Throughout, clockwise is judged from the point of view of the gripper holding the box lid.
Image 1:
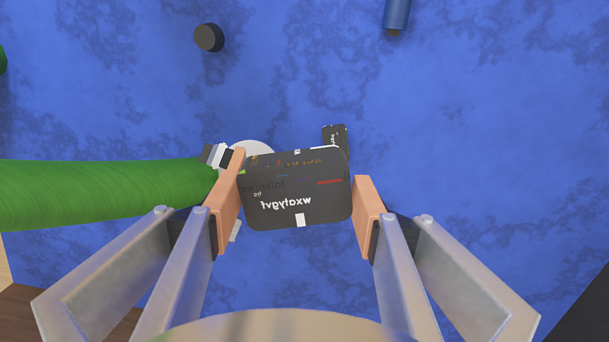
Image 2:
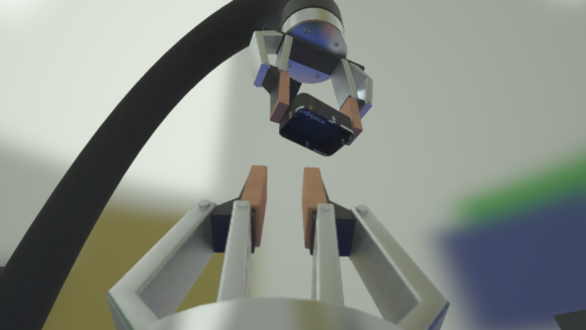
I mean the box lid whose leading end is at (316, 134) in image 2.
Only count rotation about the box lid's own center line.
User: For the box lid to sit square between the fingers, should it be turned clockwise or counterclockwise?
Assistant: Clockwise
